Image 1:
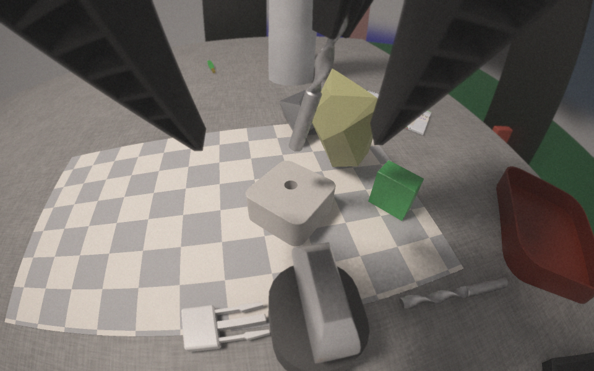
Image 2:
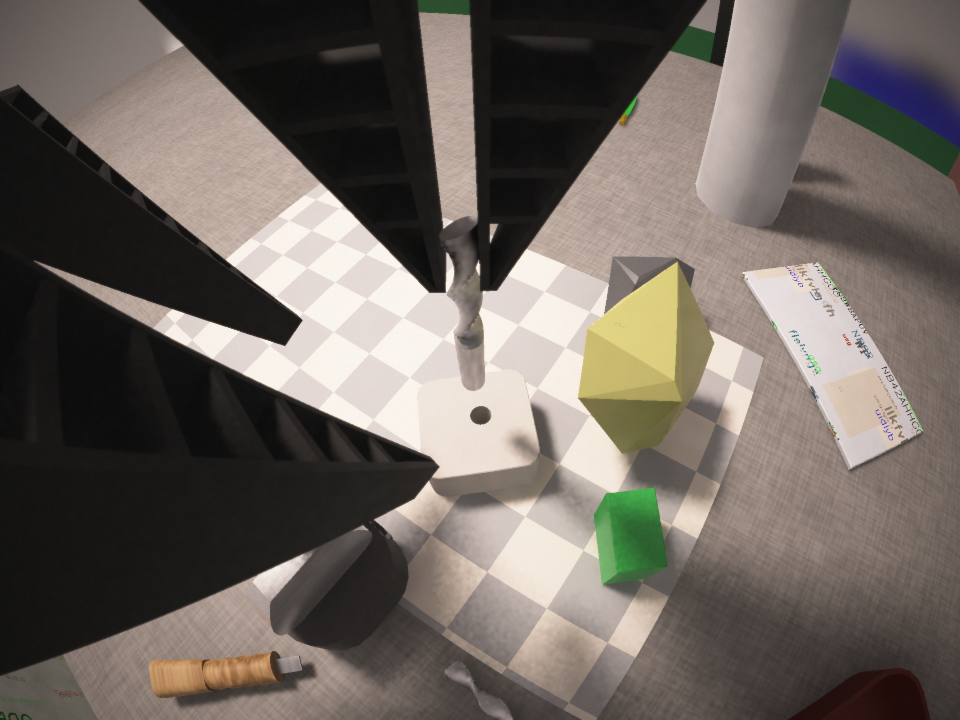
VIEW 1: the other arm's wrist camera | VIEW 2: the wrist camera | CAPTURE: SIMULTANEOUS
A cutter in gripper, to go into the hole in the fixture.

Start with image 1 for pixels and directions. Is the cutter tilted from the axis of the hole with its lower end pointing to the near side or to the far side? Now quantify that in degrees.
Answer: 7 degrees to the far side
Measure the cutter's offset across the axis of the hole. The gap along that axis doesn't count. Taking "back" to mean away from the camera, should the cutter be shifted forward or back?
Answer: back
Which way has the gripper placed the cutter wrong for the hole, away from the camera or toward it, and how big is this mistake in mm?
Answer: Toward the camera, 2 mm.
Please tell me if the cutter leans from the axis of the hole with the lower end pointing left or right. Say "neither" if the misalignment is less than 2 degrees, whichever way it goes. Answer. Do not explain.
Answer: left
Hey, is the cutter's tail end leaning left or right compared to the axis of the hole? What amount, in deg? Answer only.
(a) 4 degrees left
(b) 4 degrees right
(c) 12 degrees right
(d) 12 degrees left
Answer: c
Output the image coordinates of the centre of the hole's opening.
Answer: (290, 184)
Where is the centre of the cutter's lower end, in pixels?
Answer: (295, 147)
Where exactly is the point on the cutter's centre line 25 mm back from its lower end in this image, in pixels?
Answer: (306, 114)
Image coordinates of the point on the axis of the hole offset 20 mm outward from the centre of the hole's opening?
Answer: (291, 161)
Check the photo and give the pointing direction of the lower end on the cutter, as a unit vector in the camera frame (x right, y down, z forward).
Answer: [-0.24, 0.62, 0.75]
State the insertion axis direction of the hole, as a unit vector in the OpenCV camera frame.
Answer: [-0.04, 0.73, 0.68]
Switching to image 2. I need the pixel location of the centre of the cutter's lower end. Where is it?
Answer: (473, 380)
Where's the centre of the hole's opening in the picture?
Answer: (480, 415)
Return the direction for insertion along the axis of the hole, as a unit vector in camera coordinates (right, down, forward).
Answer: [0.07, 0.57, 0.82]
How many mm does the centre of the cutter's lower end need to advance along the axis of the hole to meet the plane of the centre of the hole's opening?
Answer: 33 mm
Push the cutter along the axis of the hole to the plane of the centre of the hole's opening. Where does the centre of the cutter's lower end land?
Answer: (479, 421)
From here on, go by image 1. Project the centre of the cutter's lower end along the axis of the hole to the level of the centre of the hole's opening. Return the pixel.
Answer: (293, 187)
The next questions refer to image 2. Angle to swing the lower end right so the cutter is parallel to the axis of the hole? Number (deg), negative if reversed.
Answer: 1
